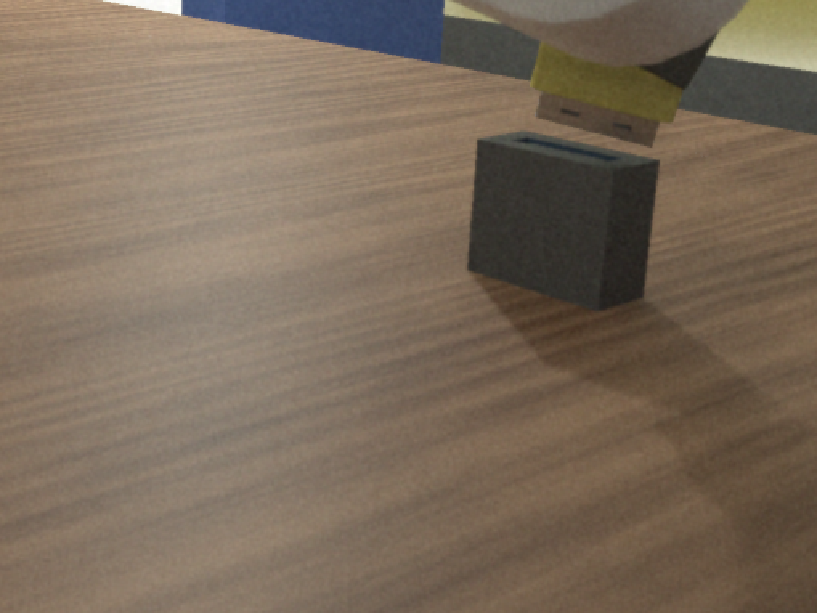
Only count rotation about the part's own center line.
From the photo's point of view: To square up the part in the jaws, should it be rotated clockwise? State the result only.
Yes
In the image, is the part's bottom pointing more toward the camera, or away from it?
Away
